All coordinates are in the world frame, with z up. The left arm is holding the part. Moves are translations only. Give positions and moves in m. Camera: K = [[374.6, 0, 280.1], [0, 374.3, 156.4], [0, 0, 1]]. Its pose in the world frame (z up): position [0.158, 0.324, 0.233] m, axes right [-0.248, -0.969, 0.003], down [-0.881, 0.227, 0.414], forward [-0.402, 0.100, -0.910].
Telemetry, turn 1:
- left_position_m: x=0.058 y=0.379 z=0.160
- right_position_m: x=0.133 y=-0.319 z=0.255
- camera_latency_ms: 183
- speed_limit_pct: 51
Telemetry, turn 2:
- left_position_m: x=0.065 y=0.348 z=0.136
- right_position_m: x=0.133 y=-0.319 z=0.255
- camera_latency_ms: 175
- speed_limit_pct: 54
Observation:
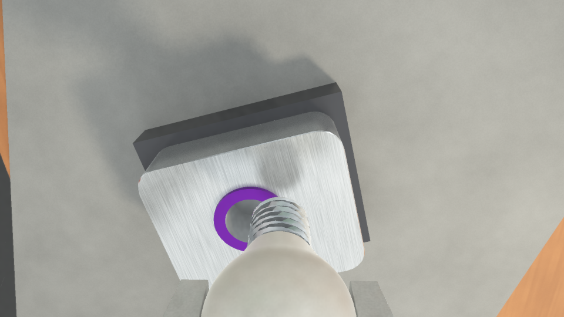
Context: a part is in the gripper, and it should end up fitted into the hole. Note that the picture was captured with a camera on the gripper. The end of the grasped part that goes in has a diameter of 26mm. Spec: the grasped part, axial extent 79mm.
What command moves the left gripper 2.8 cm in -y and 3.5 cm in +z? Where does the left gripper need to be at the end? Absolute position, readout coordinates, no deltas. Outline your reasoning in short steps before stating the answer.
Now at x=0.065 y=0.348 z=0.136
Move by x=0.000 y=-0.028 z=0.035
x: 0.065 + 0.000 = 0.065
y: 0.348 - 0.028 = 0.320
z: 0.136 + 0.035 = 0.171
So: x=0.065 y=0.320 z=0.171
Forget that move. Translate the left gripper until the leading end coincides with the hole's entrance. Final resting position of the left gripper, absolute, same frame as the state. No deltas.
x=0.054 y=0.366 z=0.115
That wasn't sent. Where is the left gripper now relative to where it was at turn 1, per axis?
x=0.007 y=-0.031 z=-0.024
